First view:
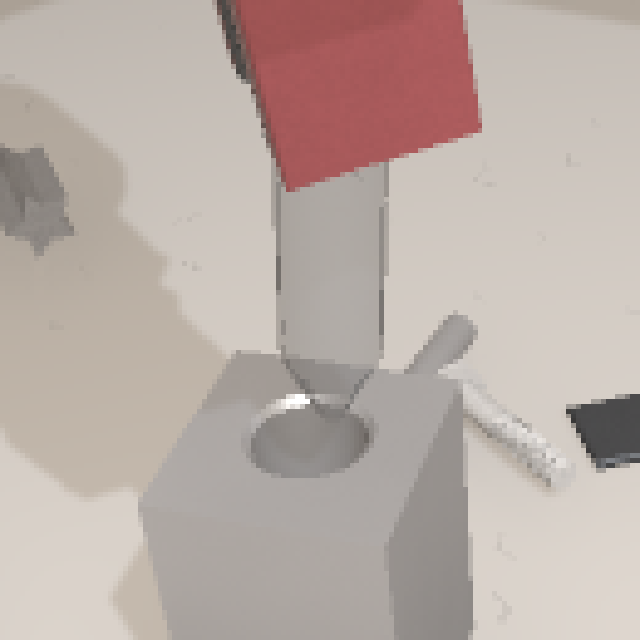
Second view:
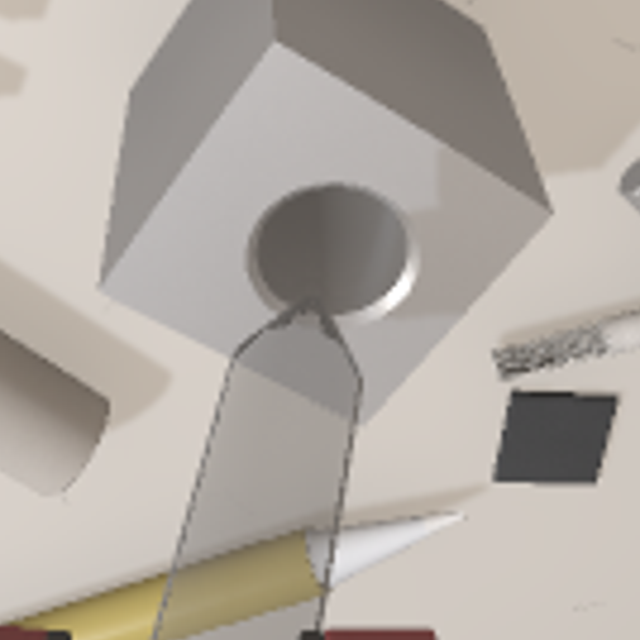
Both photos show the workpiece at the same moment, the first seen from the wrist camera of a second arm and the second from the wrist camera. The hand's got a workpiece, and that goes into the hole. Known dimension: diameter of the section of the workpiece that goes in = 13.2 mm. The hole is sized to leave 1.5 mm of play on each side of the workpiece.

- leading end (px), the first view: [332, 411]
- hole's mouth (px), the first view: [308, 433]
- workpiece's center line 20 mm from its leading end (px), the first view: [330, 300]
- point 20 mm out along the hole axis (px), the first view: [292, 311]
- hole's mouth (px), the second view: [333, 258]
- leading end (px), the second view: [311, 308]
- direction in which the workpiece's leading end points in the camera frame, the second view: [0.17, -0.69, 0.70]
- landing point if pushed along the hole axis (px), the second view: [309, 283]
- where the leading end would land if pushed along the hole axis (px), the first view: [335, 439]
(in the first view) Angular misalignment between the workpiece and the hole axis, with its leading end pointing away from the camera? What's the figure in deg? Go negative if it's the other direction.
9
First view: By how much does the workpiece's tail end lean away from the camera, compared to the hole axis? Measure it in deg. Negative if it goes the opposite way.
-9
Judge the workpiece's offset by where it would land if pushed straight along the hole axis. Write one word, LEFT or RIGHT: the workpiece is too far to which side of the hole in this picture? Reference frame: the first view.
RIGHT
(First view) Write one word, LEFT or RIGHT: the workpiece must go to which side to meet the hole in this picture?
LEFT
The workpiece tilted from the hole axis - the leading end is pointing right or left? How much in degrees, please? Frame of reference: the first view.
4° left
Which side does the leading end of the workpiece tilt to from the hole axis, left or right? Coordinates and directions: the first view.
left
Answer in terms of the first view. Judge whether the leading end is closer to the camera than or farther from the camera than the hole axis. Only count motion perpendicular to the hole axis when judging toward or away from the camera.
closer
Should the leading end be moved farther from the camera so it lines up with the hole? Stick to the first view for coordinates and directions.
yes
